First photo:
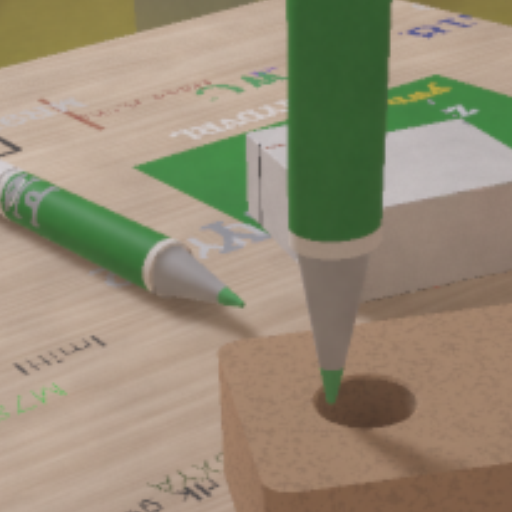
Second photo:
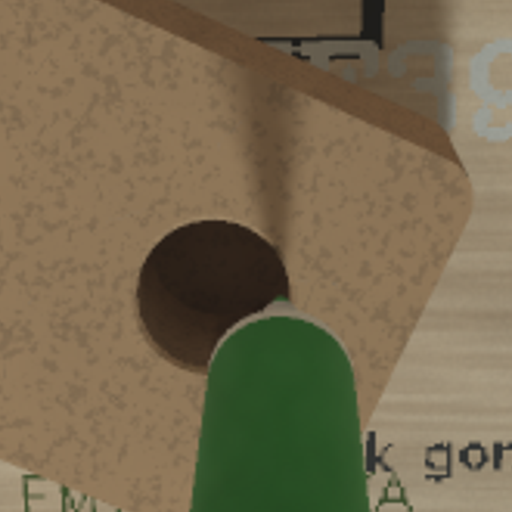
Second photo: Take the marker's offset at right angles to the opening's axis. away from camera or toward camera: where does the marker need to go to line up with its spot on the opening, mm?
away from camera, 1 mm
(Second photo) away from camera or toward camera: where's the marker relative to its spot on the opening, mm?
toward camera, 1 mm
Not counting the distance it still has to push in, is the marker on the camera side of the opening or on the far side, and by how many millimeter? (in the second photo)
On the camera side, 1 mm.
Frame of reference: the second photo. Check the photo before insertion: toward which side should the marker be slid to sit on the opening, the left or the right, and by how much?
The left, 9 mm
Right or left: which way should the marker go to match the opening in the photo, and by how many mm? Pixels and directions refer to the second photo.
Left, 9 mm
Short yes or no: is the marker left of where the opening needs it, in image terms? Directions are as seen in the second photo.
No
